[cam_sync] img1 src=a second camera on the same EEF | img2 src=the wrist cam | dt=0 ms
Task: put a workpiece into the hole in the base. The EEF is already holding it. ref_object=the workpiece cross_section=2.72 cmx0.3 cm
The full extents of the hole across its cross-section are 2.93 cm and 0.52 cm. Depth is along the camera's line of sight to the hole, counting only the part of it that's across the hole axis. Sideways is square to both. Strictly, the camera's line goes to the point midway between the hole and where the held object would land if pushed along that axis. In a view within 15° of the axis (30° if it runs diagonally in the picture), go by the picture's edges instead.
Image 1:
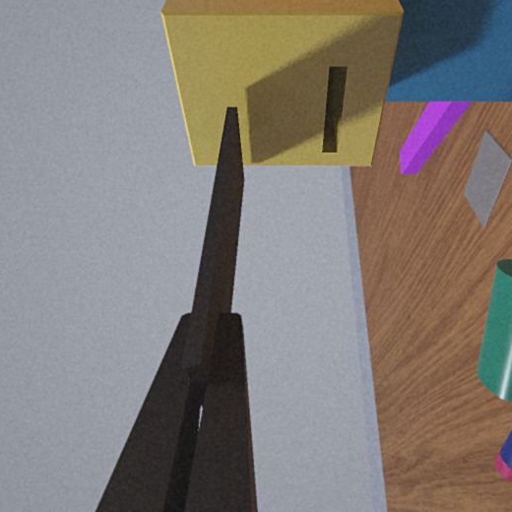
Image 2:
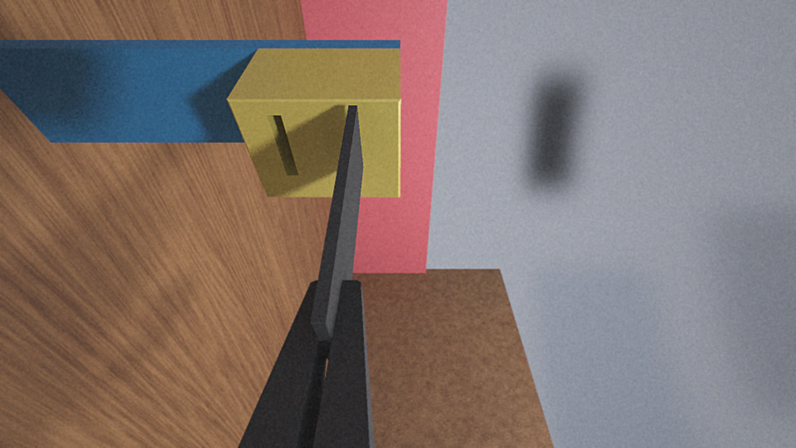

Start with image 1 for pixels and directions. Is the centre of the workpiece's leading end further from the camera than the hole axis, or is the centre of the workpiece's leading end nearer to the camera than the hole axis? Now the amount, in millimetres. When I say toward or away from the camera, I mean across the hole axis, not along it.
8.4 mm further
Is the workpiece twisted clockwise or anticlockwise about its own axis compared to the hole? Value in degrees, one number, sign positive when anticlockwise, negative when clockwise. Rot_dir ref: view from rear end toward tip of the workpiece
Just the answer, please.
0.0
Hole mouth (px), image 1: [333, 113]
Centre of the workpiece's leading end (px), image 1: [236, 145]
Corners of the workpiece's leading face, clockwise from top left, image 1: [227, 106], [237, 106], [244, 179], [235, 179]
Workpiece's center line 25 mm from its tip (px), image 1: [229, 200]
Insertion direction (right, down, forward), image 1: [0.00, -0.76, 0.65]
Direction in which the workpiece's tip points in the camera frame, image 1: [0.00, -0.76, 0.65]
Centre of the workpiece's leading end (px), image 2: [356, 138]
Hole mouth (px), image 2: [284, 147]
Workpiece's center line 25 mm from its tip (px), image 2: [350, 184]
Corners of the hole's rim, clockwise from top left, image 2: [266, 115], [281, 115], [298, 175], [286, 175]
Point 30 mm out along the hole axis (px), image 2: [265, 201]
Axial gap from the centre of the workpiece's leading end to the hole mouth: 5.1 mm
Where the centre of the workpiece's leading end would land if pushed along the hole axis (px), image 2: [357, 130]
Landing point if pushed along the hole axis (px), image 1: [237, 136]
